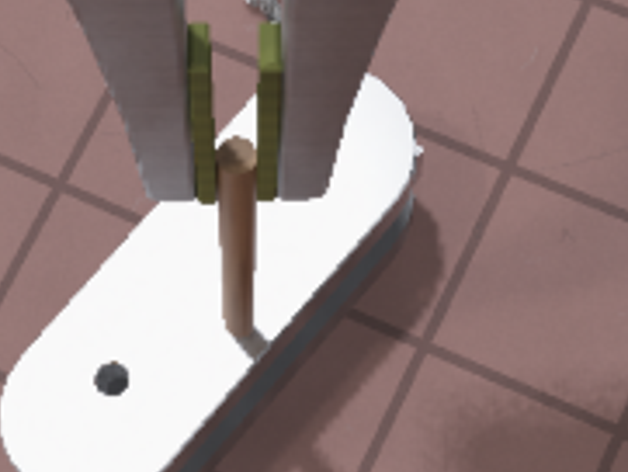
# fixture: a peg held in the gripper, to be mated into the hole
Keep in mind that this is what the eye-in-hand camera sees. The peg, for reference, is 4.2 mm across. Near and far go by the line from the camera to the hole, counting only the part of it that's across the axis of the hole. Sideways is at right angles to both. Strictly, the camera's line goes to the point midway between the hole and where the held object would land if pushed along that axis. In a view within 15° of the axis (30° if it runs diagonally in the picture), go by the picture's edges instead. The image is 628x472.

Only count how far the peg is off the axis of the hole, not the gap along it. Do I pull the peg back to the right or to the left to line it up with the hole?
left
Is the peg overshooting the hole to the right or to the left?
right
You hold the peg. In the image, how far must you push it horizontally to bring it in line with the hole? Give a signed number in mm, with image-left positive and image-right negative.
+18 mm
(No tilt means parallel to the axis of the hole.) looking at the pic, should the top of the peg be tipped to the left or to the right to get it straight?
left
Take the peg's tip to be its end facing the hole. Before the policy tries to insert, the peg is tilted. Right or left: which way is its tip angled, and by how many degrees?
Left, 6 degrees
